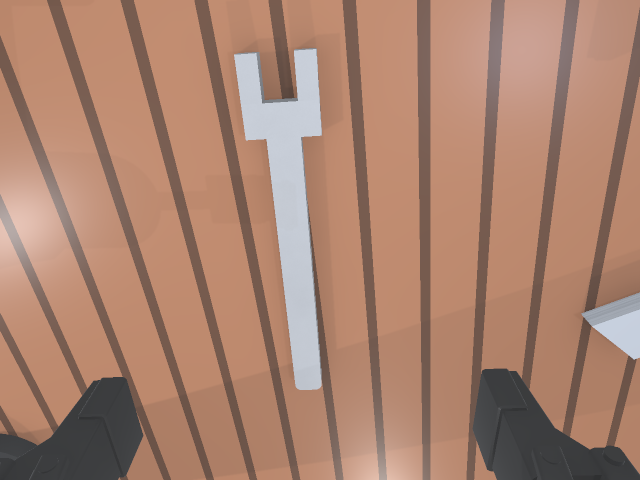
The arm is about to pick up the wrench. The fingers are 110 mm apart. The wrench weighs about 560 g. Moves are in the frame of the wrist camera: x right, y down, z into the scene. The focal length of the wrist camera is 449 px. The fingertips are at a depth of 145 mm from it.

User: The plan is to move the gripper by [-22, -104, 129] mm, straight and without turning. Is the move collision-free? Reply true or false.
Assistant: true
